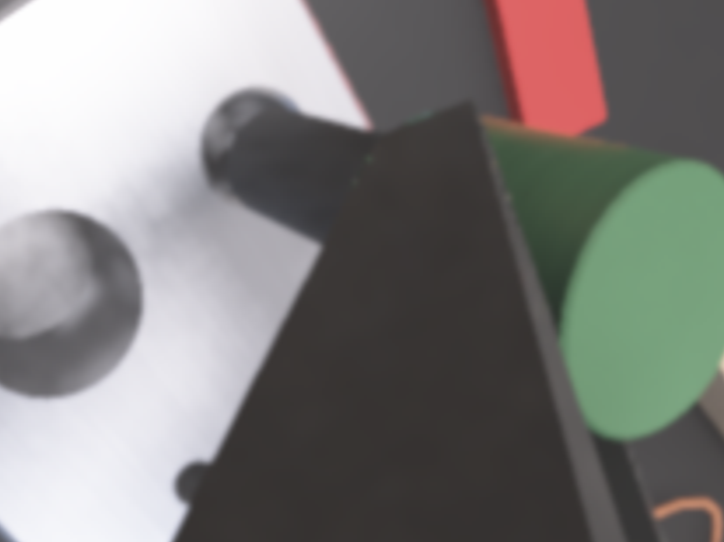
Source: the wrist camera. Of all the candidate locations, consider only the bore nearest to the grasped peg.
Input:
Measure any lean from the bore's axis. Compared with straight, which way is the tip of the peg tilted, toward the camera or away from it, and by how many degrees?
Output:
Toward the camera, 2°
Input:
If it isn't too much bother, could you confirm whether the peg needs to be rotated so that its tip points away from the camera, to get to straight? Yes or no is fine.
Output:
Yes
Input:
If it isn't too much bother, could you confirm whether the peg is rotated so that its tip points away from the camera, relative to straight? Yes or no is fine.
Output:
No
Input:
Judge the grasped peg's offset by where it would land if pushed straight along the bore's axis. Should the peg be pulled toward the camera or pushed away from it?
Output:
pulled
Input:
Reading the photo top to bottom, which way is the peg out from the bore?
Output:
Toward the bottom
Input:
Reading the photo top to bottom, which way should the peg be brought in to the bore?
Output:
Toward the top
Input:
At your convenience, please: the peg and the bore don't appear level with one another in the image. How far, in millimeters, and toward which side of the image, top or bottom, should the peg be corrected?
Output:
Toward the top, 1.3 mm
